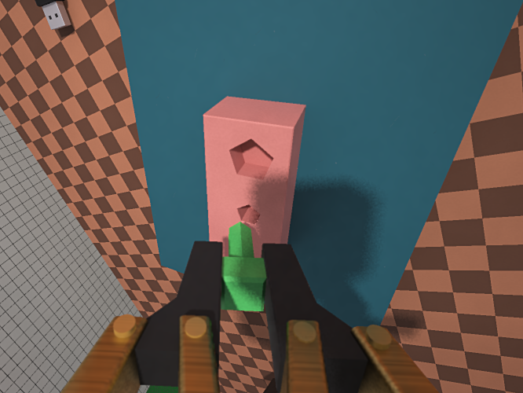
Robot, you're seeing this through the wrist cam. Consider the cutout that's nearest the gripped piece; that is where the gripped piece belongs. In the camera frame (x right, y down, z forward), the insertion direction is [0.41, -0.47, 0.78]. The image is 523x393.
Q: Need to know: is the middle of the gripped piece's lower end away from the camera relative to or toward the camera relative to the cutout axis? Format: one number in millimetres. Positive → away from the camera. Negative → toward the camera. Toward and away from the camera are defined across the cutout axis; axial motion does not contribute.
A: 0.1

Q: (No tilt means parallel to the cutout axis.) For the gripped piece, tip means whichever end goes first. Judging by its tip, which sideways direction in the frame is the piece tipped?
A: Left

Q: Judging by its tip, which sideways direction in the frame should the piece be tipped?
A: Right

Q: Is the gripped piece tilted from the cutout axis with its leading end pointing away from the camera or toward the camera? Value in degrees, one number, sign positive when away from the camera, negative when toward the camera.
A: 16

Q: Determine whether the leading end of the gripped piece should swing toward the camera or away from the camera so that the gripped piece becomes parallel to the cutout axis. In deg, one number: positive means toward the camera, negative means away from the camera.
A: 16
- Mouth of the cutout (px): [248, 215]
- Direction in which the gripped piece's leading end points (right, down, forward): [0.04, -0.37, 0.93]
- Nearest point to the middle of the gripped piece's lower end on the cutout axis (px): [239, 231]
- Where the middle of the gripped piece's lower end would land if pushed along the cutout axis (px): [248, 215]
